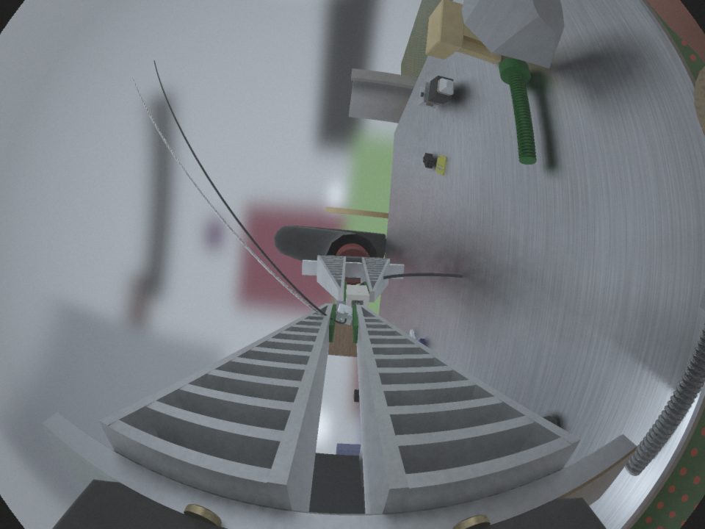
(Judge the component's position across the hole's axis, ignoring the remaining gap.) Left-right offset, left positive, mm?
8.0 mm

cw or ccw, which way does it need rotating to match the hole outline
ccw

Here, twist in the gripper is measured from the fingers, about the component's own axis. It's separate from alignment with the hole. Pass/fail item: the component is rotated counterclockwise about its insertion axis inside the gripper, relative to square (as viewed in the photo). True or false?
False

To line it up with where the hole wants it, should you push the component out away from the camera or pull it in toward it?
Push out
